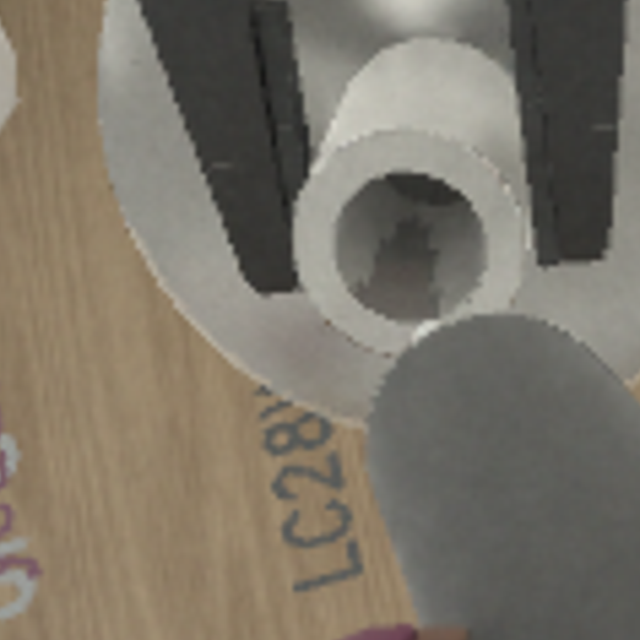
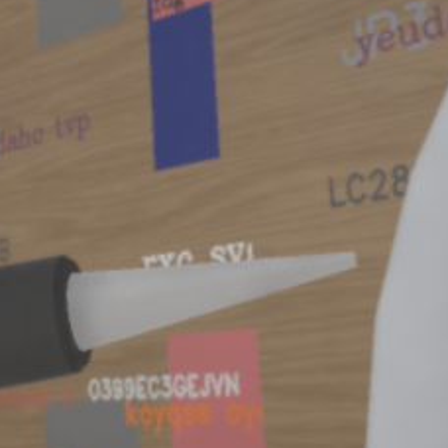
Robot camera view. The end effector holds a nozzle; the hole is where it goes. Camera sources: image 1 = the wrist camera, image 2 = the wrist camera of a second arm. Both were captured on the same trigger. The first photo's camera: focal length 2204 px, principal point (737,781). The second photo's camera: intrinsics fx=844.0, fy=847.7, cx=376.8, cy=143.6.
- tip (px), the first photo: (429,334)
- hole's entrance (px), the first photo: (409,248)
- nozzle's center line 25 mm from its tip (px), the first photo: (466,393)
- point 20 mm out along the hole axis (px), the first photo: (394,316)
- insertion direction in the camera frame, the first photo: [-0.07, -0.47, 0.88]
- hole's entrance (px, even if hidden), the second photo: (410,253)
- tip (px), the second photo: (355,259)
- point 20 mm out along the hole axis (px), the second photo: (274,253)
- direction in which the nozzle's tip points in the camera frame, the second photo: [0.98, -0.17, 0.12]
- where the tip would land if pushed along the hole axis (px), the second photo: (408,259)
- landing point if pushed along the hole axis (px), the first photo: (434,305)

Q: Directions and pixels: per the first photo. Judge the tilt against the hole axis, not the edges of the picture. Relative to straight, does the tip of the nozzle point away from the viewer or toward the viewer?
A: away

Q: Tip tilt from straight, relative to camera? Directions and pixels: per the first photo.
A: 8.9° away from the camera.

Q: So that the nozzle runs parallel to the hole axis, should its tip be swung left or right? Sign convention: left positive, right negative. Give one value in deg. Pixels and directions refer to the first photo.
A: -7.5

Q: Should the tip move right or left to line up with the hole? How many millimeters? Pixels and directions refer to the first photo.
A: left, 3 mm

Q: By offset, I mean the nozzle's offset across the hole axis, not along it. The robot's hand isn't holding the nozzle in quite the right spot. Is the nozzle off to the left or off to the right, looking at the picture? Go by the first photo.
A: It's off to the right.

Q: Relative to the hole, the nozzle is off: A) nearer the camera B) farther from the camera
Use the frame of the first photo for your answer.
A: B

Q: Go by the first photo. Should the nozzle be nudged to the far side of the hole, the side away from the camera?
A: No

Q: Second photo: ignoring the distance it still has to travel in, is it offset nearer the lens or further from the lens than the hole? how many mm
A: further from the lens, 5 mm
